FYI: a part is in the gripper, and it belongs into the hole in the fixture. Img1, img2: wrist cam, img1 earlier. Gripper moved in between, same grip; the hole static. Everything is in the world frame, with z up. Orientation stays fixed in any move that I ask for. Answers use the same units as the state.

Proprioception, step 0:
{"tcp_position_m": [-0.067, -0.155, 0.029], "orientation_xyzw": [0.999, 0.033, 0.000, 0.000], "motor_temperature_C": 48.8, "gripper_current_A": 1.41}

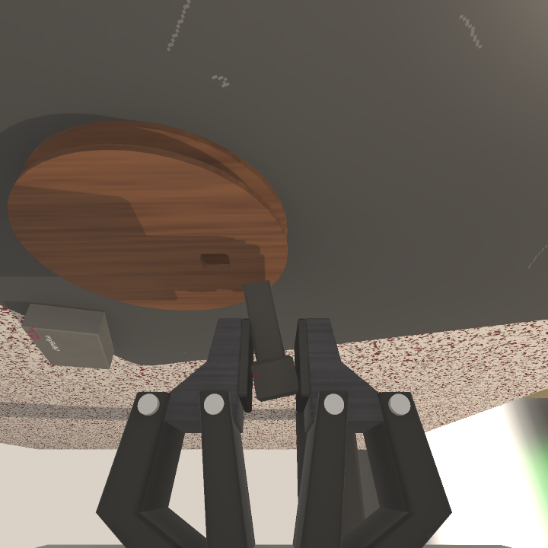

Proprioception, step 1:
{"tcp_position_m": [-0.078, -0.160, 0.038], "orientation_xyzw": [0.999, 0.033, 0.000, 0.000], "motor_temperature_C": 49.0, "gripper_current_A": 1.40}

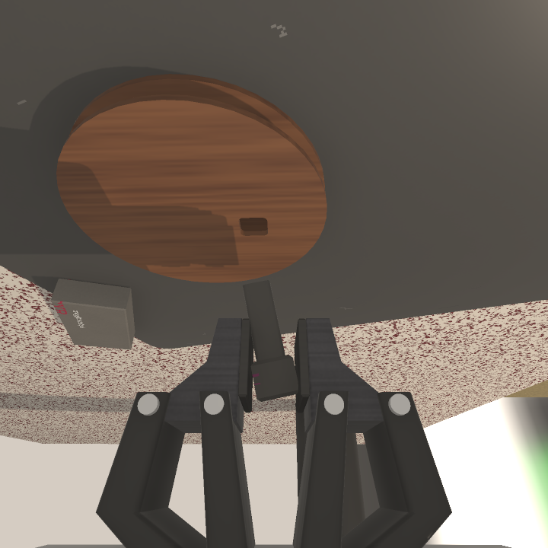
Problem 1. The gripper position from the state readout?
[-0.078, -0.160, 0.038]
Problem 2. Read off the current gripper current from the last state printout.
1.40 A
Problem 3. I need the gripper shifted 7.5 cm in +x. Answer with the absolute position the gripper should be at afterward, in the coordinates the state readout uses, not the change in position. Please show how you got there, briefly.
Now at [-0.078, -0.160, 0.038]
Move by [0.075, 0.000, 0.000]
x: -0.078 + 0.075 = -0.003
y: -0.160 + 0.000 = -0.160
z: 0.038 + 0.000 = 0.038
Answer: [-0.003, -0.160, 0.038]
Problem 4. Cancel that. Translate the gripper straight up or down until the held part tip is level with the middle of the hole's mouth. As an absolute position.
[-0.078, -0.160, 0.023]
